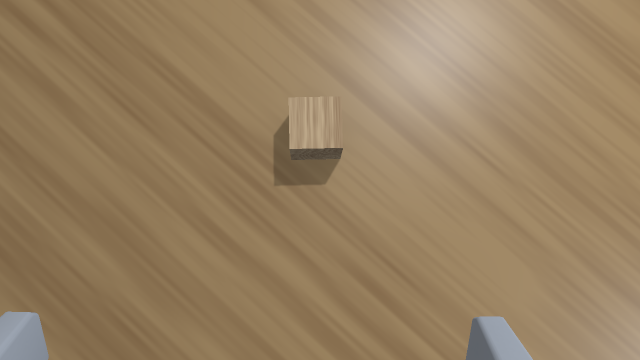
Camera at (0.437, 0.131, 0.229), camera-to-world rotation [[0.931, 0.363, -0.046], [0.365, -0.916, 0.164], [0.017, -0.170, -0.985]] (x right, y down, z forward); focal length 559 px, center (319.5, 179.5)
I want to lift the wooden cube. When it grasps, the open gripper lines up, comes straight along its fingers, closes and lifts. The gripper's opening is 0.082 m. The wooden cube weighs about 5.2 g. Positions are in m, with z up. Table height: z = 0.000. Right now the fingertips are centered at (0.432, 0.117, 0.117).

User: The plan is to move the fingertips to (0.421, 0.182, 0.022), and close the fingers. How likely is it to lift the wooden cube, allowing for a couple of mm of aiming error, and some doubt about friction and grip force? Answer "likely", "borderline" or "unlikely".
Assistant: borderline

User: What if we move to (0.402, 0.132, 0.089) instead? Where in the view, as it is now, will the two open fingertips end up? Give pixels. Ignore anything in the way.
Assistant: (14, 217) and (345, 222)

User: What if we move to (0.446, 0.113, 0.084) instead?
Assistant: (149, 355) and (478, 358)

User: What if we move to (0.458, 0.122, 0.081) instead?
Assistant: (210, 340) and (529, 343)

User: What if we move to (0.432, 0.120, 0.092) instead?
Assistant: (99, 309) and (445, 313)

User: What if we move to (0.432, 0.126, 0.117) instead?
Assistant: (65, 289) and (484, 293)

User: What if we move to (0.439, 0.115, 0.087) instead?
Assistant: (122, 340) and (457, 343)
